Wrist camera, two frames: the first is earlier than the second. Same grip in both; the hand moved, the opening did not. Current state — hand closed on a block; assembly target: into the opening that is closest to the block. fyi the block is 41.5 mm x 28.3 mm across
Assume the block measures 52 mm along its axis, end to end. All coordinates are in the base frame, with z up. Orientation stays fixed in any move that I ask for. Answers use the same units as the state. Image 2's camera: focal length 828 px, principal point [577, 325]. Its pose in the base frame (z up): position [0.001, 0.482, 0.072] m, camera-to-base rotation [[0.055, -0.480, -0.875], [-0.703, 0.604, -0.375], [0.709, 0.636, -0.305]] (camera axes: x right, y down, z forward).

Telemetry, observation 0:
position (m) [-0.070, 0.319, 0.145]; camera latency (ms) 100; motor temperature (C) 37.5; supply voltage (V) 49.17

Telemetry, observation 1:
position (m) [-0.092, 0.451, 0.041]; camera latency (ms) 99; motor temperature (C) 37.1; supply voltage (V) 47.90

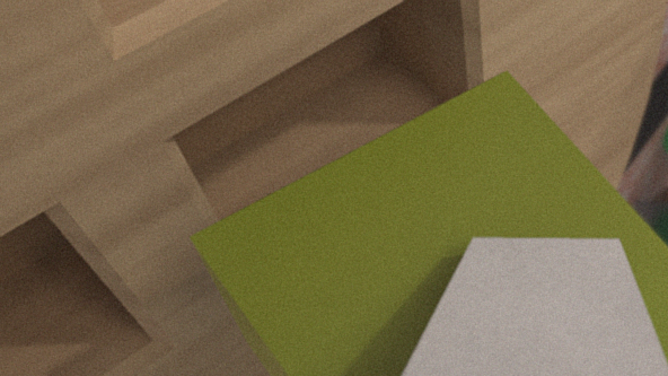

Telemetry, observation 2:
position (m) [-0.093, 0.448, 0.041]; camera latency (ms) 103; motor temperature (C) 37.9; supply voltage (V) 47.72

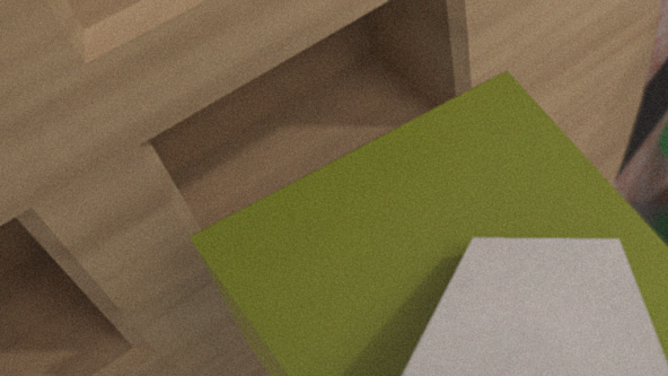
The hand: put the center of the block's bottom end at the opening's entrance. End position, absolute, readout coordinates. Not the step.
[-0.093, 0.443, 0.029]

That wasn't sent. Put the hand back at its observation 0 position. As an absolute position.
[-0.070, 0.319, 0.145]

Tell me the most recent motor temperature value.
37.9 C
